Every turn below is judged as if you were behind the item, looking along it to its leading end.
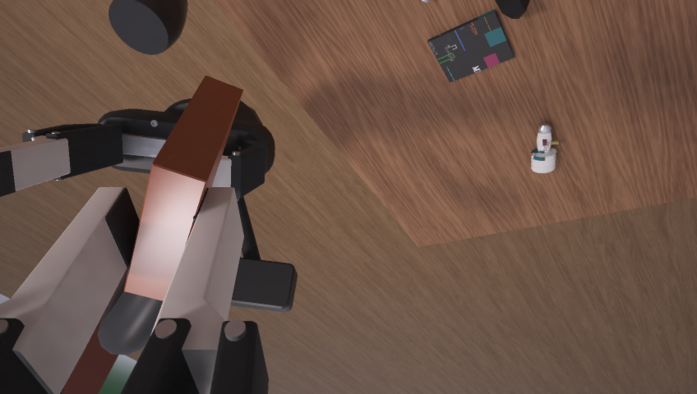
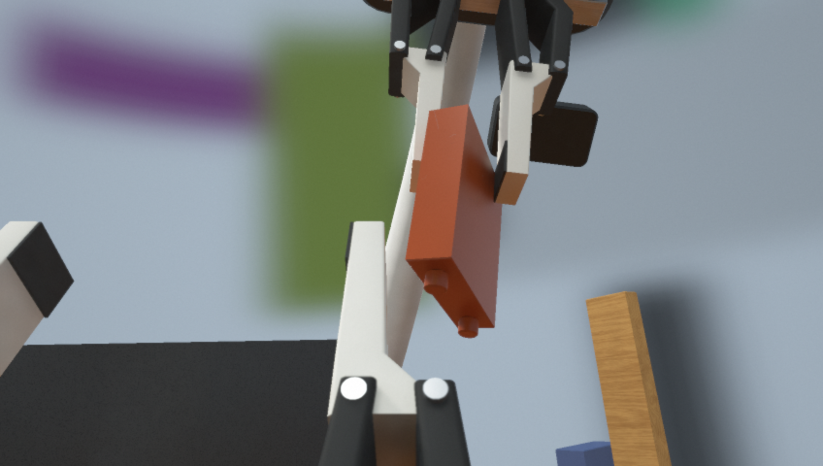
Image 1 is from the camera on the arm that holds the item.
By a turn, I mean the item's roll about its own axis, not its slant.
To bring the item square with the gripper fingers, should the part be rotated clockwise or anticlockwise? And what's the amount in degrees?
anticlockwise, 24.2°
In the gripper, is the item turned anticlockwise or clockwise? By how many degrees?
clockwise, 24.2°
